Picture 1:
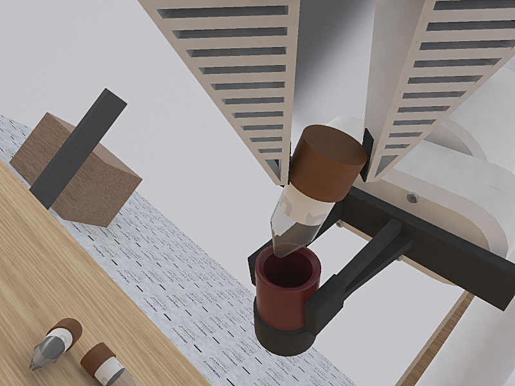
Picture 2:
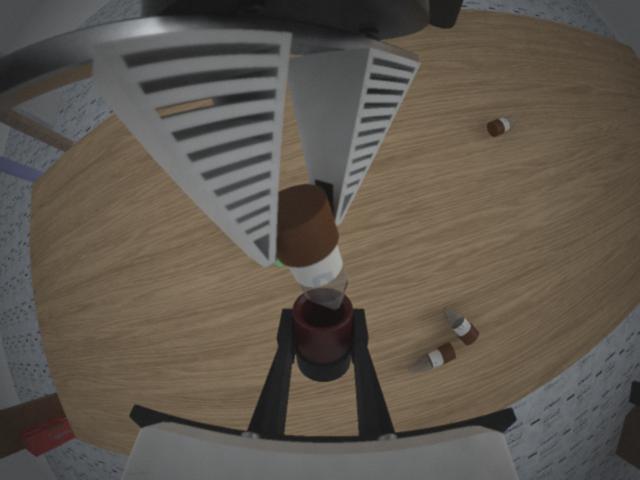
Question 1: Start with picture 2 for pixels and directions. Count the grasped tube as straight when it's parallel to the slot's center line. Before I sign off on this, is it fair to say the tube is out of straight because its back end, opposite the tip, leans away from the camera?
No

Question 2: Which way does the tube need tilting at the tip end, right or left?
Left

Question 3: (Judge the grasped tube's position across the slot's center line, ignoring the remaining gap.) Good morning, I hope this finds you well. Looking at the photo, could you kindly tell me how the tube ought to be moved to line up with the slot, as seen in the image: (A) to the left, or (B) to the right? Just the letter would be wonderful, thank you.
A

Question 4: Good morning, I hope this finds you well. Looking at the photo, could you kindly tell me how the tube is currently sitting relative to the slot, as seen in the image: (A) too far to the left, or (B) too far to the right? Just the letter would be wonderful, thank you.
B

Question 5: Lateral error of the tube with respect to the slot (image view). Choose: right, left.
Right
